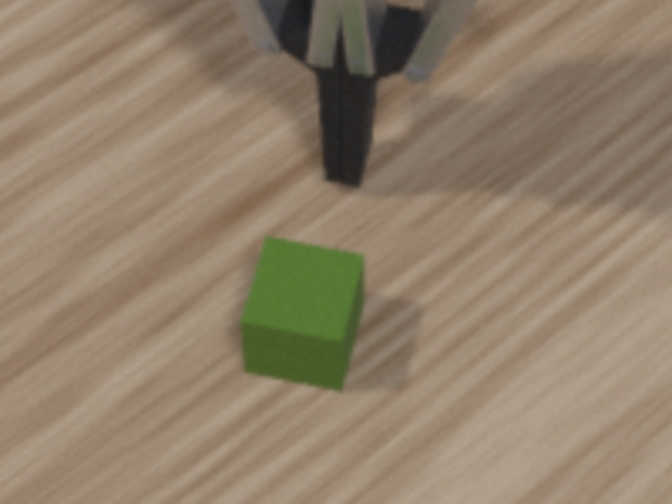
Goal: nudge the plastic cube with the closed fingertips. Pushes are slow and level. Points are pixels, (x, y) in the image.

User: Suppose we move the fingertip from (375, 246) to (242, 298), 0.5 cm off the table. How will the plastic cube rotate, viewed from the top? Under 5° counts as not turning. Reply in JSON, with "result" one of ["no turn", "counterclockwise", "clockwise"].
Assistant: {"result": "counterclockwise"}
